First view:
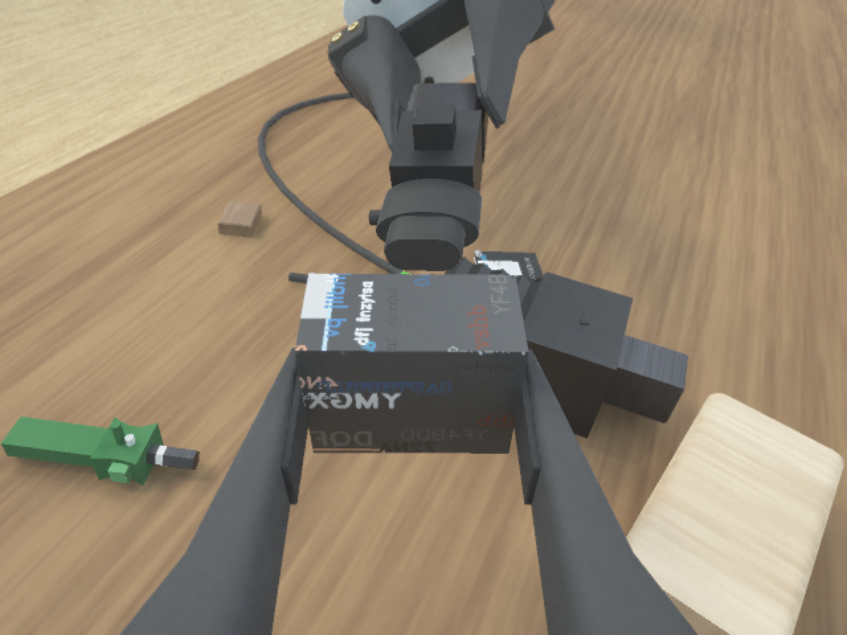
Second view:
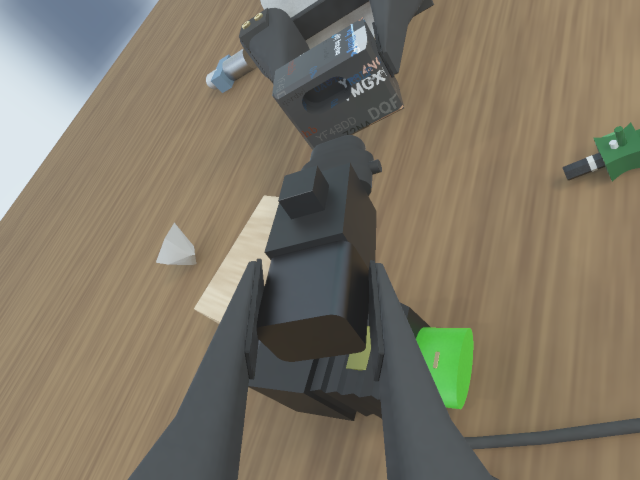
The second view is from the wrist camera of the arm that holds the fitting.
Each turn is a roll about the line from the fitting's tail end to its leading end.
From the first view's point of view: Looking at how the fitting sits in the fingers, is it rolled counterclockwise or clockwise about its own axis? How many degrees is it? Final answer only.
27° clockwise

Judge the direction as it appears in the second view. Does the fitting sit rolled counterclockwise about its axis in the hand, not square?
Yes

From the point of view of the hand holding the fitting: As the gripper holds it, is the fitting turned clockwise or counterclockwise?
Counterclockwise
